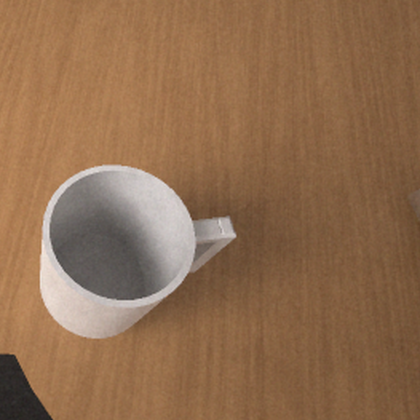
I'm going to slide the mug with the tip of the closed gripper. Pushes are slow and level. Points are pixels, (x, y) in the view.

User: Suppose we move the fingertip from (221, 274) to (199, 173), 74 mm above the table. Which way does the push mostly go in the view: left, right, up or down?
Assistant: up

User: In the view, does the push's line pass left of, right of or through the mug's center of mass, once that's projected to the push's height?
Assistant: Right of it

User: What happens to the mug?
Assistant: It slides, and turns counterclockwise by about 40° (seen from above).
